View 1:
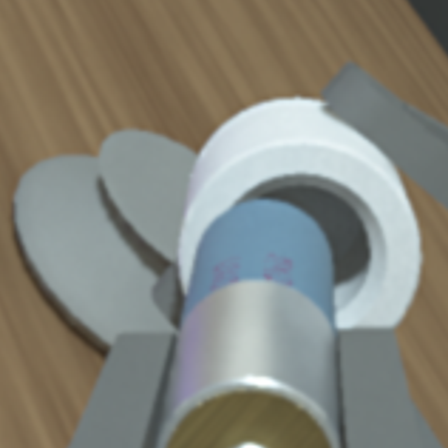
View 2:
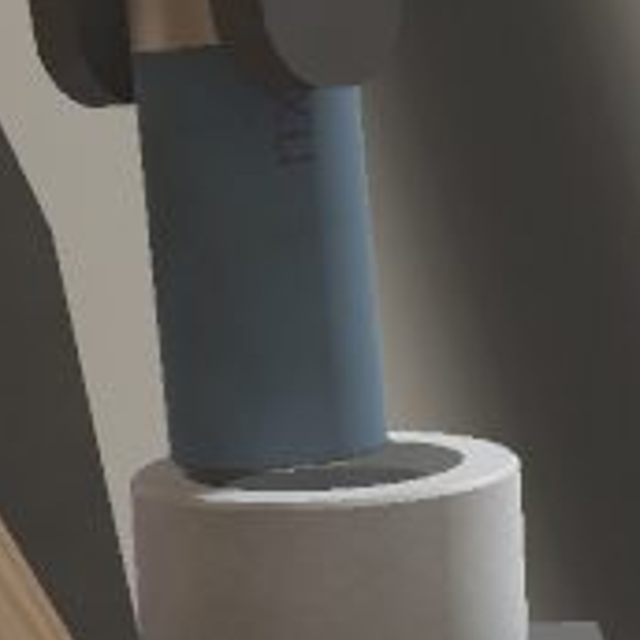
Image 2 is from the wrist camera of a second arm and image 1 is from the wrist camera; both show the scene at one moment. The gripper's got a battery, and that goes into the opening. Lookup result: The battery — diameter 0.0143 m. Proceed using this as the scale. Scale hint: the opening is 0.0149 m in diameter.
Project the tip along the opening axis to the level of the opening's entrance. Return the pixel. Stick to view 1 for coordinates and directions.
[263, 265]
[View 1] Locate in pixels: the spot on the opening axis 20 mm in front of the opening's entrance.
[306, 319]
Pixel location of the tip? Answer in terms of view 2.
[279, 453]
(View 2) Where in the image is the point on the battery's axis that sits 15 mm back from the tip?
[259, 225]
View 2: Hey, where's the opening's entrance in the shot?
[324, 463]
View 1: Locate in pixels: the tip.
[263, 266]
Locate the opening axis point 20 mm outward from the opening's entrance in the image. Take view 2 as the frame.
[308, 152]
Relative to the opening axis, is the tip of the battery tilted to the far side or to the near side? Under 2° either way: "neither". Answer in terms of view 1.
neither
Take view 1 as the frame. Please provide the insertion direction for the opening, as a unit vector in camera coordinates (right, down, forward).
[-0.01, -0.16, 0.99]
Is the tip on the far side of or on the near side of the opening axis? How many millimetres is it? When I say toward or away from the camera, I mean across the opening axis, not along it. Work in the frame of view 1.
0.4 mm to the far side
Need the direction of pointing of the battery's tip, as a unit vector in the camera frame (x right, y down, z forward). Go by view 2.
[0.09, 0.99, 0.10]
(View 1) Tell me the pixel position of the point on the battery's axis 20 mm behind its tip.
[258, 333]
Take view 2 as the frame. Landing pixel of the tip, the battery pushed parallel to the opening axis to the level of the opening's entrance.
[280, 459]
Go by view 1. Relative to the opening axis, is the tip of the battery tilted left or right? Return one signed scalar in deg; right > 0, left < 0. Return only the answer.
1.6
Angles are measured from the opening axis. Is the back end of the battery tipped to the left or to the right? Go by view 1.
left
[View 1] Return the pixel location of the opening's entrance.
[299, 259]
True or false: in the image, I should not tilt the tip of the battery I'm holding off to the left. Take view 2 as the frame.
False
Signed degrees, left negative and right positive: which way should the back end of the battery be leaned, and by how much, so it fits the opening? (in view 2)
+2.0°
